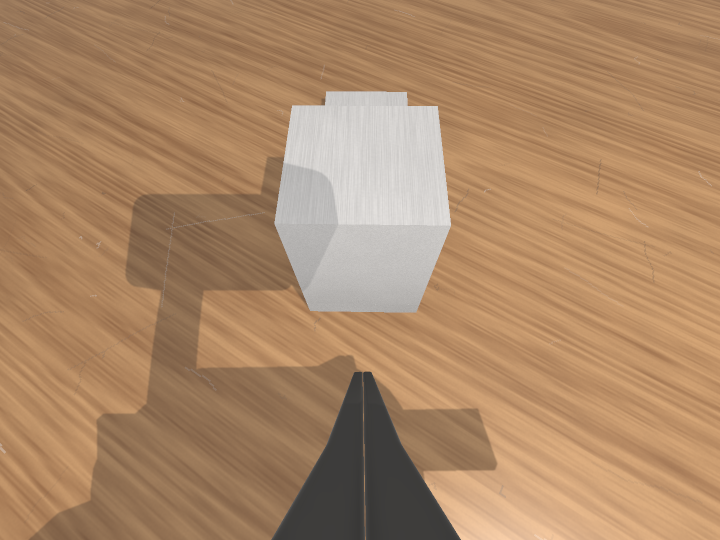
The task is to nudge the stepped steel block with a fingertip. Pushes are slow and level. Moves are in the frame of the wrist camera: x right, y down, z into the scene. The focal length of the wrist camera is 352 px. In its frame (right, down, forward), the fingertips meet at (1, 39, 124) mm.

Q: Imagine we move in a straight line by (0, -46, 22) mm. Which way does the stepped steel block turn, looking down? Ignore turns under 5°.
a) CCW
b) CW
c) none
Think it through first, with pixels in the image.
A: The push goes from (362, 381) to (363, 253).
In the image, it goes mostly up.
The center of mass is at (364, 205). Projected to the push's height, it's at (364, 223).
The push's line passes through the center of mass.
Pushing up, through the center of mass, slides it with almost no turn.
Answer: c

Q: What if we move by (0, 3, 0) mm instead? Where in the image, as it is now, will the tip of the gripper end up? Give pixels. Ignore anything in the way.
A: (363, 390)

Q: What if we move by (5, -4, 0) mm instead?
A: (376, 370)
